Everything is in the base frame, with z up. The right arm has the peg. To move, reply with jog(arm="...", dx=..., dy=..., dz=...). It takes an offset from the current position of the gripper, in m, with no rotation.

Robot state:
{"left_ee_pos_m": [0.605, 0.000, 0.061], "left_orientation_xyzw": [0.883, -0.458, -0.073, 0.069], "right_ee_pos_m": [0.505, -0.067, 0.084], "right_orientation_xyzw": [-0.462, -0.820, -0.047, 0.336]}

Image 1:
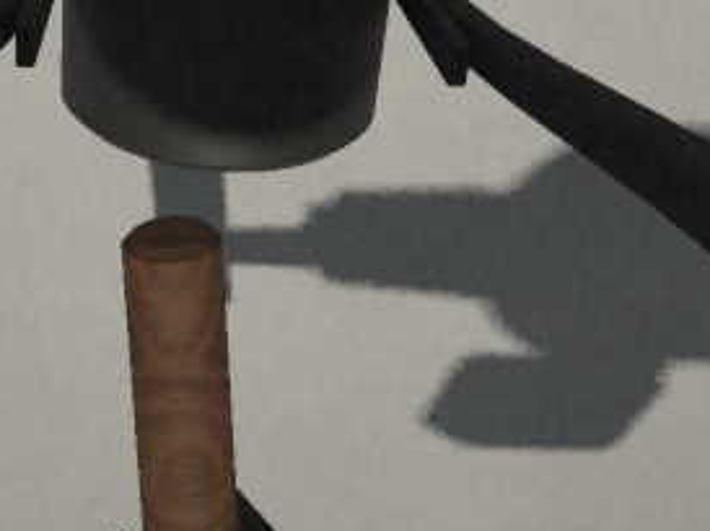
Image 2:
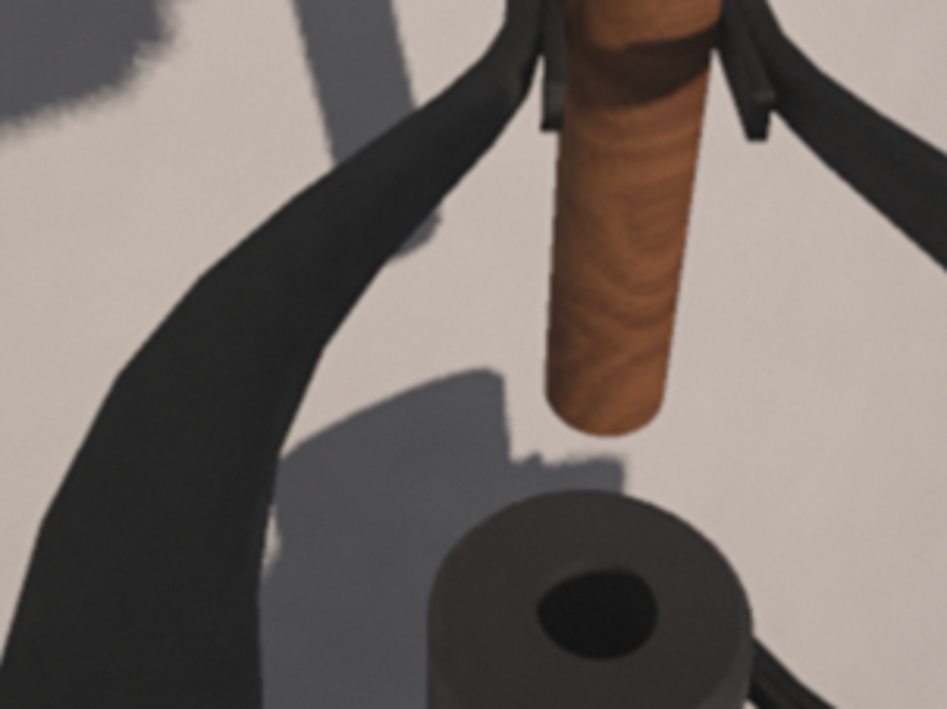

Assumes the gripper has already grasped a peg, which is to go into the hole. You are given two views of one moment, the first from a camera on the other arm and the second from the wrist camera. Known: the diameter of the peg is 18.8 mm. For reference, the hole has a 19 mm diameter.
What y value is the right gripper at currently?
-0.067 m
